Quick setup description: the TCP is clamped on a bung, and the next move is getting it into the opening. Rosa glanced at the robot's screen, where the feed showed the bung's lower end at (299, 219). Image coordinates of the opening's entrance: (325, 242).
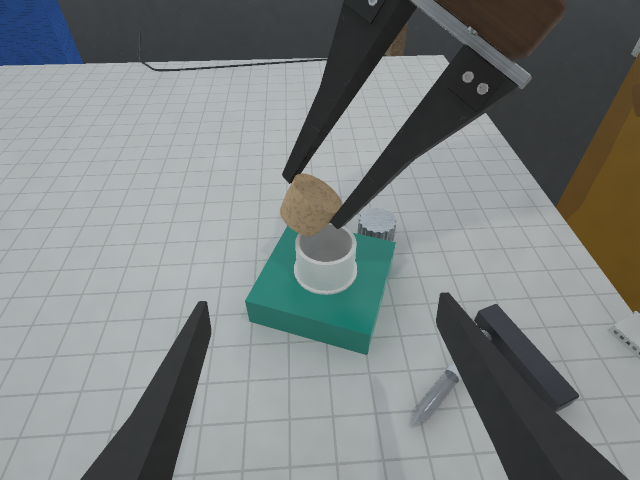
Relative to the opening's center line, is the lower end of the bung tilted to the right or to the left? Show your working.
Lower end at (299, 219)
20 mm back along its center line: (316, 196)
If it were straight, that would be at (298, 194)
The difference has a component of 18.3 px to the right
At about 1.71 px/mm, that's 18.3 / 1.71 = 10.7 mm
Its top leans asin(10.7 / 20) = 32° that way, so its lower end points to the left
So: left
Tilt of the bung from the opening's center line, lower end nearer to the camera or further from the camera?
nearer
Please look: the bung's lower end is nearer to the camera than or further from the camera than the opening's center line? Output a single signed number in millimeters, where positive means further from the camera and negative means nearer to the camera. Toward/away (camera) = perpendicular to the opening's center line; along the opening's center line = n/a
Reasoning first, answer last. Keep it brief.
Lower end at (299, 219), opening at (325, 242)
Gap along the axis ≈ 7.6 mm
Pushed straight in, it lands at (299, 228)
Its miss has a component of 13.8 px further from the camera
Scale that way ≈ 1.12 px/mm
Offset = 13.8 / 1.12 = 12.3 mm
So: 12.3
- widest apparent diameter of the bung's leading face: 45 px
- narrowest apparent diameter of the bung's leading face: 22 px
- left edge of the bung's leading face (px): (279, 210)
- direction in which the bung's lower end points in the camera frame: [-0.53, 0.67, 0.52]
